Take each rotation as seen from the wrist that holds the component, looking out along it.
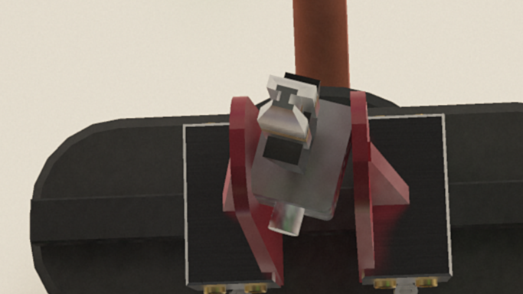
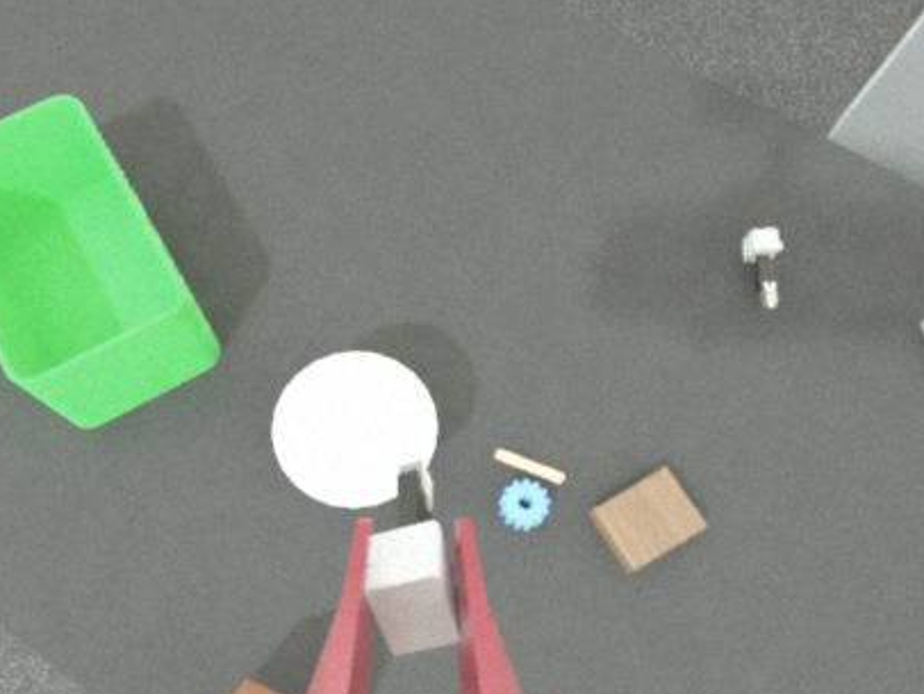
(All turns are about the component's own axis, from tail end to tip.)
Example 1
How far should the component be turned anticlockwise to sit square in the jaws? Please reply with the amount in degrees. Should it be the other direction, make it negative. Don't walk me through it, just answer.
-17
